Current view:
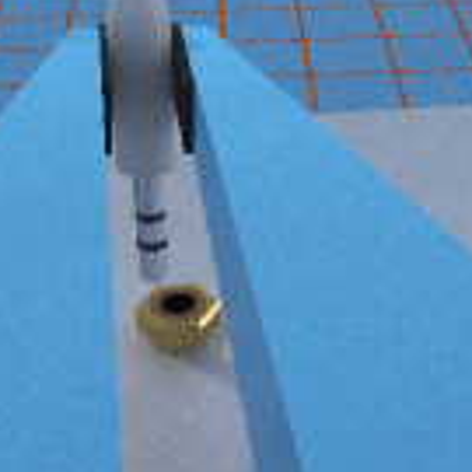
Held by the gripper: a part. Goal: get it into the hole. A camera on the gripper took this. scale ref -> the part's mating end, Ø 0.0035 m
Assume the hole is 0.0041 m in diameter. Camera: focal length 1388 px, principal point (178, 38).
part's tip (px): (154, 277)
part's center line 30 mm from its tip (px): (138, 30)
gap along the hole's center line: 4 mm
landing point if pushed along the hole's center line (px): (156, 309)
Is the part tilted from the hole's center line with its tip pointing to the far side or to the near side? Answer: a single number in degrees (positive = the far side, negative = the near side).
-7
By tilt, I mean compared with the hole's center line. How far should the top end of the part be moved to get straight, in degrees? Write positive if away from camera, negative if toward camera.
-7°
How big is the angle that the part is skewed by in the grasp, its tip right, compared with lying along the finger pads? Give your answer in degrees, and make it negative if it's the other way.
4
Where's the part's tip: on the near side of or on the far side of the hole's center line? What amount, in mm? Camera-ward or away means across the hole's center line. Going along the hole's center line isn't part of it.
near side, 1 mm
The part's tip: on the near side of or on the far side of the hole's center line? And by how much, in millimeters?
near side, 1 mm
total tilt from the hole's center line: 7°
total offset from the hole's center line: 3 mm
